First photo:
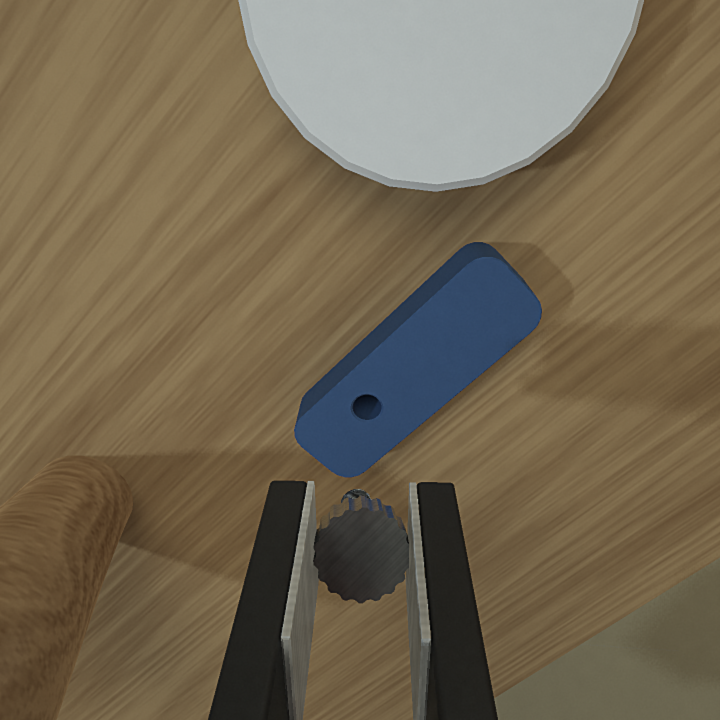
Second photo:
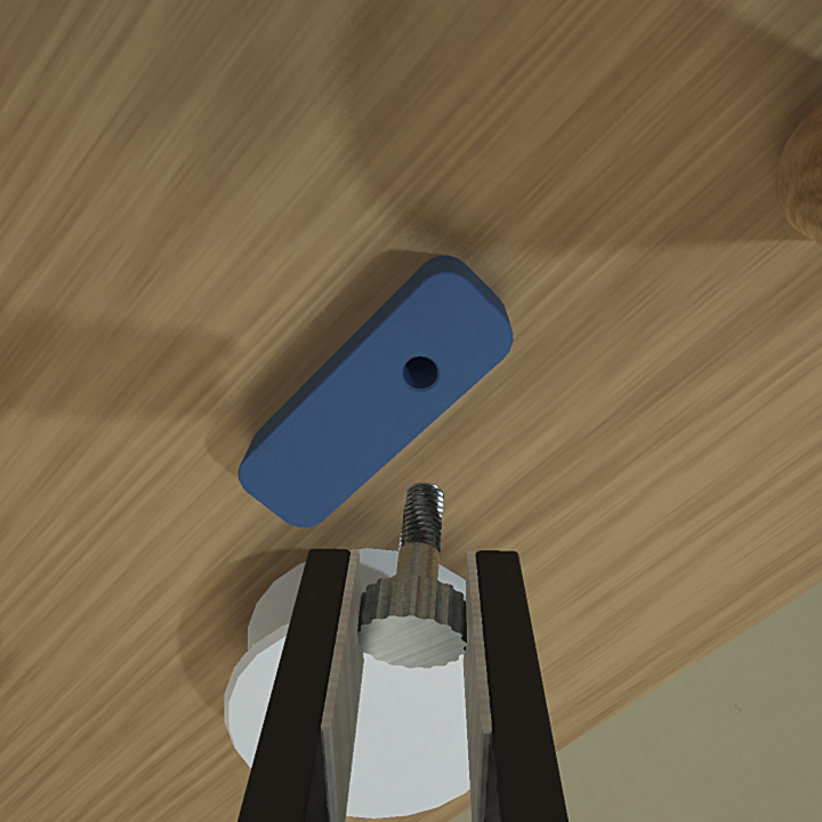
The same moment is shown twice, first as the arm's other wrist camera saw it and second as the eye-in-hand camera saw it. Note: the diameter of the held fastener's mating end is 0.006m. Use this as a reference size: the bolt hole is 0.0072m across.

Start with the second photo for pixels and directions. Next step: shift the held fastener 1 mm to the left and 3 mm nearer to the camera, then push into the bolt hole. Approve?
Not yet. Swing the held fastener's back end 3° to the right and 20° nearer to the camera, pivoting on its tip. Then make that move, and slide it straight in.
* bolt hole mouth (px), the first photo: (367, 408)
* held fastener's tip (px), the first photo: (356, 503)
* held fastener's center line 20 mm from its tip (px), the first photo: (361, 544)
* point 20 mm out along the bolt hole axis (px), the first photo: (365, 452)
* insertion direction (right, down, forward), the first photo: [0.02, -0.42, 0.91]
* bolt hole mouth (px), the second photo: (420, 373)
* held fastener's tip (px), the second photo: (424, 493)
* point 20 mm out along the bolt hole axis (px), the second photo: (418, 415)
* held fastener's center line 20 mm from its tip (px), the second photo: (413, 612)
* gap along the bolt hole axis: 42 mm
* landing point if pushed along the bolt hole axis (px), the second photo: (426, 386)
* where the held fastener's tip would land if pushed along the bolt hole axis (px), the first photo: (361, 398)

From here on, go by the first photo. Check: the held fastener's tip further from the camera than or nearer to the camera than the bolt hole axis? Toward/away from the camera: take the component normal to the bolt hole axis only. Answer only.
nearer

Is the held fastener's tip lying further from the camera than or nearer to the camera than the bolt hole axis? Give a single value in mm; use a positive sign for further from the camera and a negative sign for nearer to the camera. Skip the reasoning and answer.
-3
